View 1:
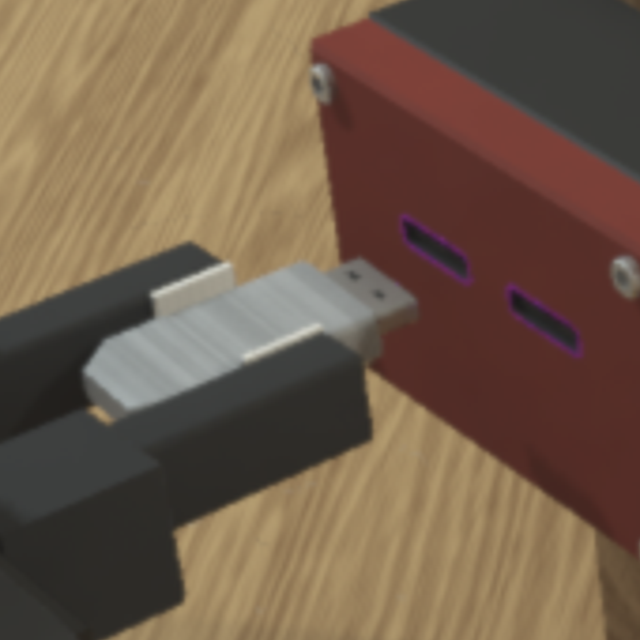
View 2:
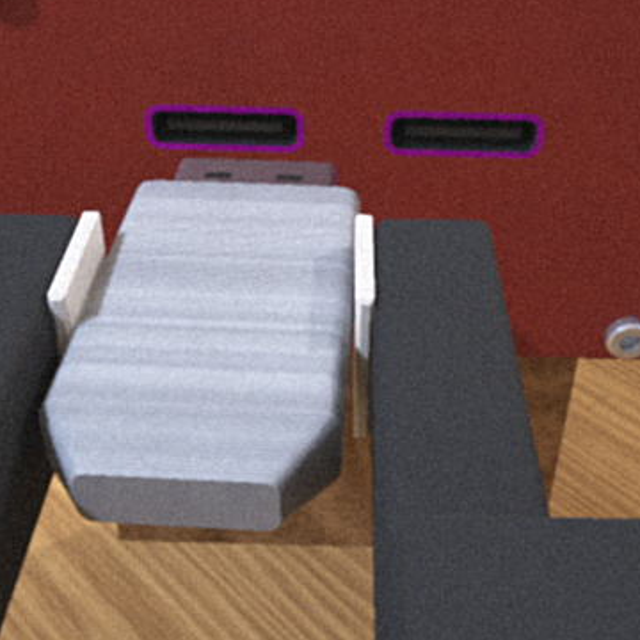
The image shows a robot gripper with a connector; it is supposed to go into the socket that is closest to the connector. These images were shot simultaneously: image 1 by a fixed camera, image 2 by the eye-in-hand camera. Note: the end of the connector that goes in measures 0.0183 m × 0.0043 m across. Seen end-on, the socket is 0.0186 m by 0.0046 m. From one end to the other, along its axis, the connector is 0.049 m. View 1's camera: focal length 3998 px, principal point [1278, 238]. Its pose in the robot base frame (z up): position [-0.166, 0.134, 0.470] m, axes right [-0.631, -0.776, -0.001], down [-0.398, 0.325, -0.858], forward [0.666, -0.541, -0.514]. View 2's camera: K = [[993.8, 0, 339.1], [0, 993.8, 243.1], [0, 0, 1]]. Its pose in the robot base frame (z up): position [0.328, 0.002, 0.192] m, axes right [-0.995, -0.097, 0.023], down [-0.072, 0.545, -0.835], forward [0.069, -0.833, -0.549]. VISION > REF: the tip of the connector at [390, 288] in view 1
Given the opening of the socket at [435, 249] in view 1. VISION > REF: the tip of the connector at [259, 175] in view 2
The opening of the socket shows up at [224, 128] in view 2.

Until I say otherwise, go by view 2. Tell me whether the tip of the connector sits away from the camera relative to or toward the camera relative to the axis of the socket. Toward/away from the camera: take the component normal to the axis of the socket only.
toward
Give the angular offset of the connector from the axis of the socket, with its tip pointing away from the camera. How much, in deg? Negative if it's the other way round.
-1.3
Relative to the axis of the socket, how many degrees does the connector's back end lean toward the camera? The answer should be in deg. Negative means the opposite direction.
-1.3
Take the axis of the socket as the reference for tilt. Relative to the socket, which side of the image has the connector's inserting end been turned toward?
Right
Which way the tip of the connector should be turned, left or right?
It should be turned to the left.
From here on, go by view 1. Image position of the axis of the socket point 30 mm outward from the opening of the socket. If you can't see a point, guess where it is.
[275, 317]
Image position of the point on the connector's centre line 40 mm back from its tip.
[162, 381]
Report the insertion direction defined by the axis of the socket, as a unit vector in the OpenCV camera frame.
[0.72, -0.36, 0.59]
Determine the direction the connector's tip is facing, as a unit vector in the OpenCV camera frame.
[0.75, -0.35, 0.56]
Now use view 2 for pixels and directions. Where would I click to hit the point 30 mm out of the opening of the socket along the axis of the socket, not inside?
[192, 262]
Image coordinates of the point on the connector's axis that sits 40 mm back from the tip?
[198, 417]
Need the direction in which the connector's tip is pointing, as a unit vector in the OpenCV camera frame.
[0.06, -0.56, 0.83]
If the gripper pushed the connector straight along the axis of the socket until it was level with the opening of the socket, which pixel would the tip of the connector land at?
[266, 128]
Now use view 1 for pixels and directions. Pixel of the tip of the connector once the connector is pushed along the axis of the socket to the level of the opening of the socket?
[454, 260]
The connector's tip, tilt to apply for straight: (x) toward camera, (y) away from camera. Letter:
y
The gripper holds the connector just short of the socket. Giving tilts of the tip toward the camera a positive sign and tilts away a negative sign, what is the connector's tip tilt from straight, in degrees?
+2.6°
